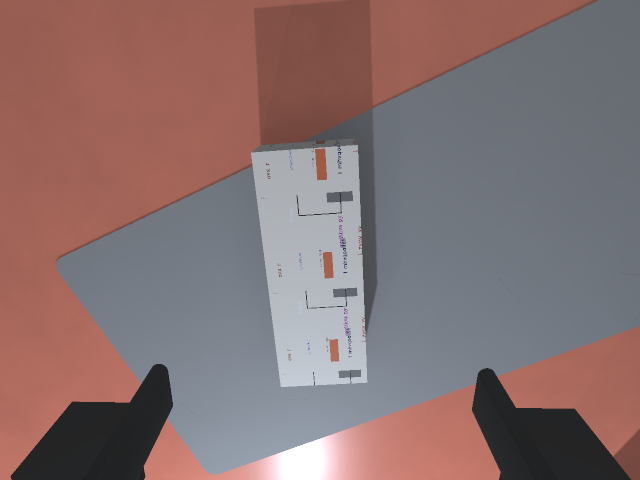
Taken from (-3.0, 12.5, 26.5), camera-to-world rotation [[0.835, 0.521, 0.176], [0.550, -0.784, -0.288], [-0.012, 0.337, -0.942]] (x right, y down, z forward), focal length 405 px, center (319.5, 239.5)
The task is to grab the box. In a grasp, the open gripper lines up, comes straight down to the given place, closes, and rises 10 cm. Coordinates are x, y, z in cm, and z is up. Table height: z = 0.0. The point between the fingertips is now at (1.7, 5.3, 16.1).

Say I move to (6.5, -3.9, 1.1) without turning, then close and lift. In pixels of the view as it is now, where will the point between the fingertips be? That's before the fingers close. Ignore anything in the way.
(309, 363)

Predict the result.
It's held firmly, and lifts cleanly.

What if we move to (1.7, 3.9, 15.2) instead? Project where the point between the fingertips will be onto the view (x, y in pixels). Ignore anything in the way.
(298, 398)

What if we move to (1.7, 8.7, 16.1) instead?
(388, 306)

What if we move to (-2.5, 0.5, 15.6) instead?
(140, 414)

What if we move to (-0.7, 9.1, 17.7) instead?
(325, 276)

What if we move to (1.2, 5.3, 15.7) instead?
(308, 370)

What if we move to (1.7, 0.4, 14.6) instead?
(251, 447)

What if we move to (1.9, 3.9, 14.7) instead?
(304, 388)
